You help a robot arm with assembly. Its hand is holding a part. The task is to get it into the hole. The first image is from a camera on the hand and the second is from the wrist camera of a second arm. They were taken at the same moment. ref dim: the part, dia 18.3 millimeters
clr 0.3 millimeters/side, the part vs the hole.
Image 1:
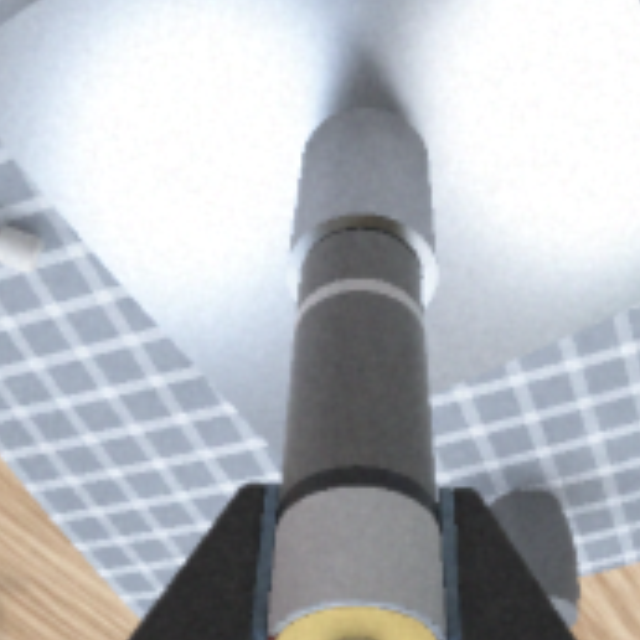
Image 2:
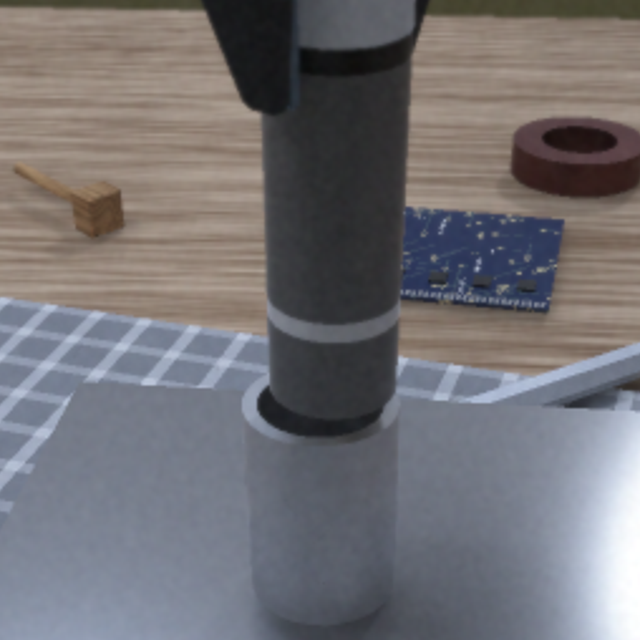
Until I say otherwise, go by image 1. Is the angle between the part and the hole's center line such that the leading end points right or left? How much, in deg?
1 deg left
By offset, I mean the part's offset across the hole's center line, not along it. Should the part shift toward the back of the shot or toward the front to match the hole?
Toward the back
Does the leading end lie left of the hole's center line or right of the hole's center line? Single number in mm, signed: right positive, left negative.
-0.3
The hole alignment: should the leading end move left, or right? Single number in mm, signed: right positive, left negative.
0.3
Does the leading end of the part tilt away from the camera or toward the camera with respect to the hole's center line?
Away
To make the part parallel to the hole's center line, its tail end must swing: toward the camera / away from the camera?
Away
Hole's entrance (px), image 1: (362, 276)
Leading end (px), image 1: (360, 279)
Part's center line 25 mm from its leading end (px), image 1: (359, 391)
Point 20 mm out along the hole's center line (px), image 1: (359, 364)
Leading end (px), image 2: (332, 385)
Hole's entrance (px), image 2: (320, 402)
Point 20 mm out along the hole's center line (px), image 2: (319, 276)
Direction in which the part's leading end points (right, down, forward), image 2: [0.00, 0.76, 0.65]
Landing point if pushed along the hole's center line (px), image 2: (333, 406)
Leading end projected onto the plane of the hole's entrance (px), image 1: (360, 265)
